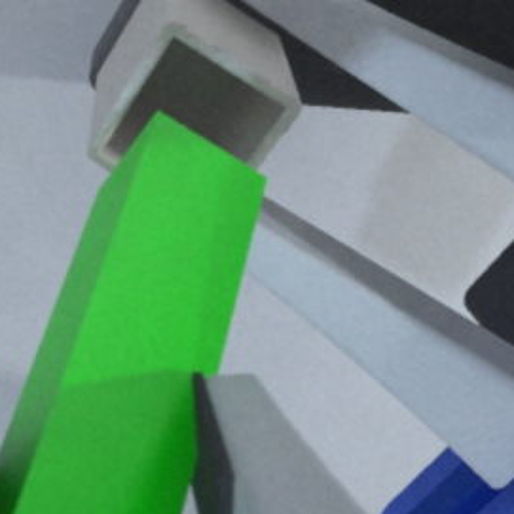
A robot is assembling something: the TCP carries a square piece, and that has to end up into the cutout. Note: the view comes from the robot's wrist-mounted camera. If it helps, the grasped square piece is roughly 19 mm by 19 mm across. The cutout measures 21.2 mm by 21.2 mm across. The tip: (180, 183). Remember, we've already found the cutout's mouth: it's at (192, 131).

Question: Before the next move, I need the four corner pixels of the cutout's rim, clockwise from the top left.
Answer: (173, 37), (287, 109), (209, 216), (101, 152)

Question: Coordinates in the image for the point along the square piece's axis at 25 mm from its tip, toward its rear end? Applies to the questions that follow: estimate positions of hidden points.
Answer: (141, 304)

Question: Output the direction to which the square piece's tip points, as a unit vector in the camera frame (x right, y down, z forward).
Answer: [0.26, -0.80, 0.54]

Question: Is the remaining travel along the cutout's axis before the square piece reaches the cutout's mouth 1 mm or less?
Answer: no

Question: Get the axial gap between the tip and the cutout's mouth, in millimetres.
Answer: 13 mm

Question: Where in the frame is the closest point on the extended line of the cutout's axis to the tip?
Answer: (195, 161)

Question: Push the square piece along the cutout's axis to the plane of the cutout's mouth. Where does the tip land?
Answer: (178, 152)

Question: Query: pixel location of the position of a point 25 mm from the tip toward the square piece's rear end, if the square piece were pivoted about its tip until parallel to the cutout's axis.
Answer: (184, 259)

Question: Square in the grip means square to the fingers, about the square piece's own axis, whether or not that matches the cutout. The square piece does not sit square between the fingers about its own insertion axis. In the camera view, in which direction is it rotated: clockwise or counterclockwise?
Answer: Clockwise

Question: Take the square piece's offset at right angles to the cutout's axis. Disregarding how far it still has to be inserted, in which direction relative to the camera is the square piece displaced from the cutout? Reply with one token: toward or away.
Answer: away

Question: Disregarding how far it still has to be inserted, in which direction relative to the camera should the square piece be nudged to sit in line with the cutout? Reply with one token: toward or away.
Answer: toward

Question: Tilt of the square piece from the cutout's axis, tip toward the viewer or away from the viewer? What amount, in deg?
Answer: toward, 18°

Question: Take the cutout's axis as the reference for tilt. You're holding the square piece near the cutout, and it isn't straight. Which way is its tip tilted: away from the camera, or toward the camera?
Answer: toward

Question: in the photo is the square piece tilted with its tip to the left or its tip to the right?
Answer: right

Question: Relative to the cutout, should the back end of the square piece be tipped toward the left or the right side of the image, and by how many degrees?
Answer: Toward the right side, 15 degrees
